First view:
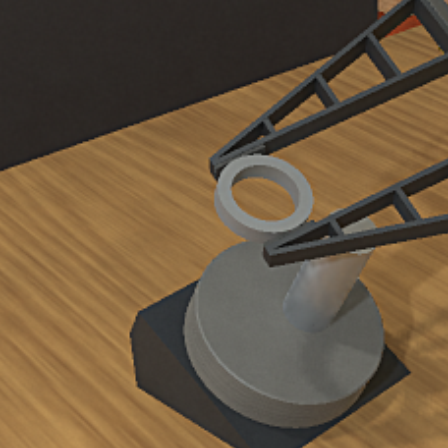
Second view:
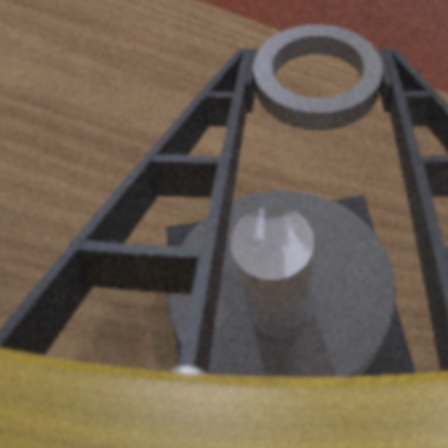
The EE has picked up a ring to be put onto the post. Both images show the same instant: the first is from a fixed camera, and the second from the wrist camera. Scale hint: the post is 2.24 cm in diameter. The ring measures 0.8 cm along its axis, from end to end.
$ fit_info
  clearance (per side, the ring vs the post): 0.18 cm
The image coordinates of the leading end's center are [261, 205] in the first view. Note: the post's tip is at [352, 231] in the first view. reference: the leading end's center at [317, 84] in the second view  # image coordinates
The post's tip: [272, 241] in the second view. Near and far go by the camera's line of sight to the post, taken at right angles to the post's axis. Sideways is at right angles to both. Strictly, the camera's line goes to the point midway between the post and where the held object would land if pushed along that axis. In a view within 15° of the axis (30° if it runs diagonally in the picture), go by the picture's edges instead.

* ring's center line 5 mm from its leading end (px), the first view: [264, 196]
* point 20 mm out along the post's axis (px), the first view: [369, 199]
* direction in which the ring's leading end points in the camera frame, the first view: [-0.22, 0.60, 0.77]
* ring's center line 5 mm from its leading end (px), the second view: [318, 71]
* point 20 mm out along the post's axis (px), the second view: [267, 205]
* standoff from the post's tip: 16.8 mm
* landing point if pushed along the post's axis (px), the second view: [317, 120]
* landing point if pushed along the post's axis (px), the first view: [248, 232]

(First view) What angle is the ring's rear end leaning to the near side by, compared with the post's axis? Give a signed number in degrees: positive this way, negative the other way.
3

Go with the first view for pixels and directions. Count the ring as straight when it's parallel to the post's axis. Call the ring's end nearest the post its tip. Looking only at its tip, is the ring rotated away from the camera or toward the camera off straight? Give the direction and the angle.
Away from the camera, 3°

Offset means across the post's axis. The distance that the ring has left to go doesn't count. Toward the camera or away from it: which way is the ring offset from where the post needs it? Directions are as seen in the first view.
Toward

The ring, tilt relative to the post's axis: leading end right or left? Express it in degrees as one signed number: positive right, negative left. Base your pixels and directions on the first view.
3

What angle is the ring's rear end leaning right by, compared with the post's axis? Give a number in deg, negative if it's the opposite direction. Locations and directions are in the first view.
-3

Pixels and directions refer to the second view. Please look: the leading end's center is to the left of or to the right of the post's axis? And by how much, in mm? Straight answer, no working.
right, 14.1 mm

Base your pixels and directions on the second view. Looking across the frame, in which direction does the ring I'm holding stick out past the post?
To the right.

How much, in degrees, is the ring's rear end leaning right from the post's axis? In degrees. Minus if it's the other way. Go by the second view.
0

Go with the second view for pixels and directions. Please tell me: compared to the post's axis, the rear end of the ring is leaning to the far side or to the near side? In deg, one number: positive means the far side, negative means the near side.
4

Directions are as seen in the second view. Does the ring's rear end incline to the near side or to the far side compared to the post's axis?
far side
